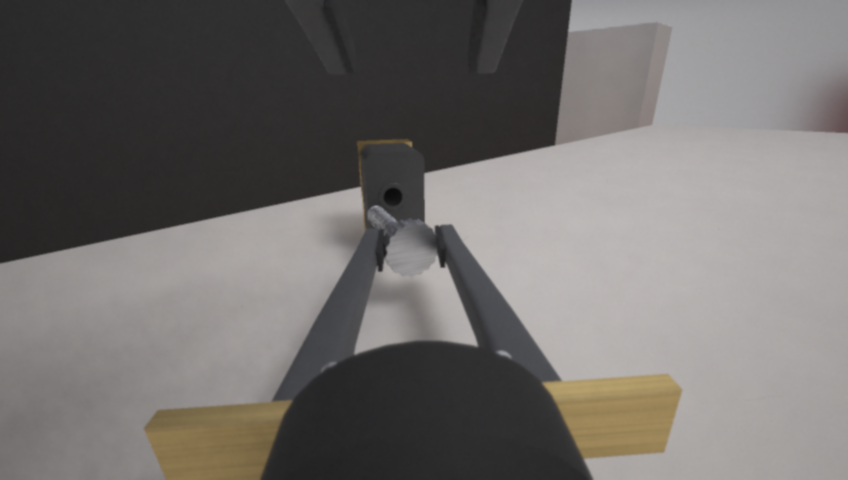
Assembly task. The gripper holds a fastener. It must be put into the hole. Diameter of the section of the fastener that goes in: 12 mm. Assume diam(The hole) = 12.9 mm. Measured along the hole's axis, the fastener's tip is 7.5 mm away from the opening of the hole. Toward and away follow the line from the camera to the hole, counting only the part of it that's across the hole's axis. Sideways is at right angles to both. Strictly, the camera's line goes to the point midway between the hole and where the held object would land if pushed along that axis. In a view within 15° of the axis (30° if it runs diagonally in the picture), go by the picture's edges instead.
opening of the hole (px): x=393, y=197
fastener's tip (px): x=375, y=214
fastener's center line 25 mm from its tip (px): x=387, y=225
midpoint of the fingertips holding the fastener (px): x=409, y=235
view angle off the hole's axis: 17 deg
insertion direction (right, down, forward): [-0.22, -0.37, 0.91]
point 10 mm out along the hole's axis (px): x=395, y=200
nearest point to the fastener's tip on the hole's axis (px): x=394, y=199
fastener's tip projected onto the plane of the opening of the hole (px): x=374, y=211

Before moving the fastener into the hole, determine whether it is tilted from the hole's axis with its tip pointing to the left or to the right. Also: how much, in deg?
left, 10 deg

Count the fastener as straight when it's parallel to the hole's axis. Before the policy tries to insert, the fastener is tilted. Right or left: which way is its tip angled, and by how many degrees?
Left, 10 degrees

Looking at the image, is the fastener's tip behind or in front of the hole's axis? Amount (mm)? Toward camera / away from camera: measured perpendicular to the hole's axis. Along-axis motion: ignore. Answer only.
behind, 3.8 mm
